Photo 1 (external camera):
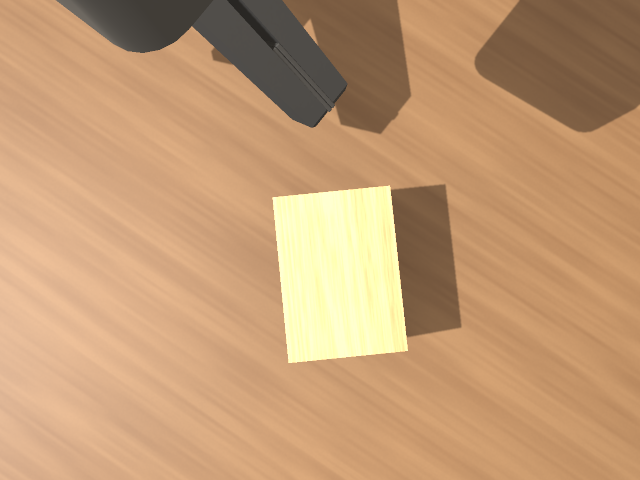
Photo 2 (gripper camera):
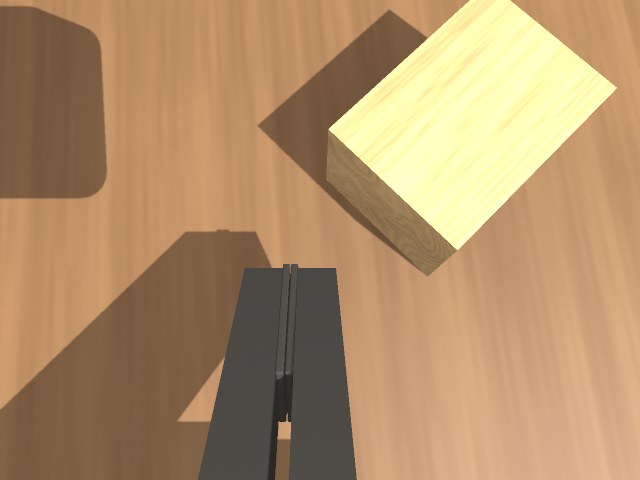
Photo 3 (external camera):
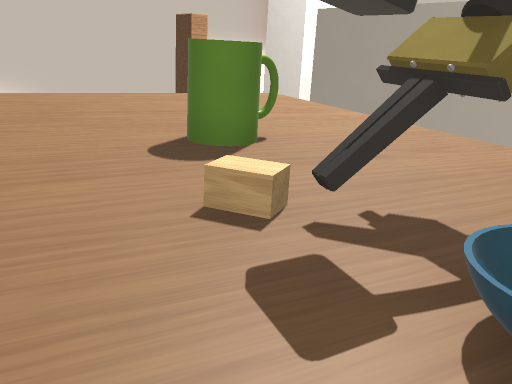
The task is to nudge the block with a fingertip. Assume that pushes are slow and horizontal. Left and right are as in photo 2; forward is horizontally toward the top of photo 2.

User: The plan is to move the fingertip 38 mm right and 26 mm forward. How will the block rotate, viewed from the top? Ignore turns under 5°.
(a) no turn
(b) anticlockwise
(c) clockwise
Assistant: b

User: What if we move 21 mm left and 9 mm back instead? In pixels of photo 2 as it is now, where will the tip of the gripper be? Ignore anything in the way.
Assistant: (175, 336)

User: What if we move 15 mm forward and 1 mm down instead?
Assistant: (293, 212)
